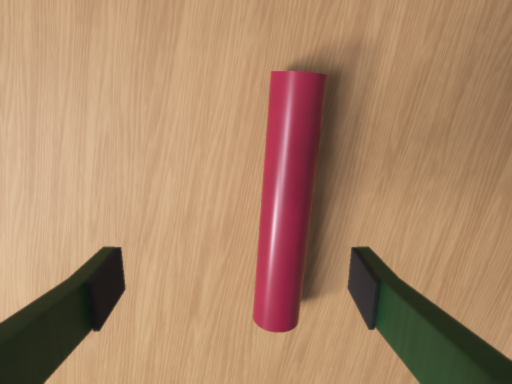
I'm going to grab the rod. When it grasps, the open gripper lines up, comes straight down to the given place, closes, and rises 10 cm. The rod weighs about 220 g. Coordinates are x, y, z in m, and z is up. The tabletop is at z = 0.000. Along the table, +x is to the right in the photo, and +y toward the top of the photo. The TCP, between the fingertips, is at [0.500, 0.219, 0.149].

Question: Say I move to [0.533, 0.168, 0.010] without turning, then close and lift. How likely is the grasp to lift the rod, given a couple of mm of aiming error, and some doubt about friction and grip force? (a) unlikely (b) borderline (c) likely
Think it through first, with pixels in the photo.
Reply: Open fingertips: [228, 241] and [336, 241]
Their height above the table: 0.010 m
Way in: clear.
The fingers overlap it by 0.030 m from their tips.
Width at the pads: 0.040 m
Once gripped, the pads press on it head-on.
Weight: about 220 g
Center of mass: [286, 207], 0.033 m horizontally from the middle of where it's gripped
The pads can hold that.
Answer: c
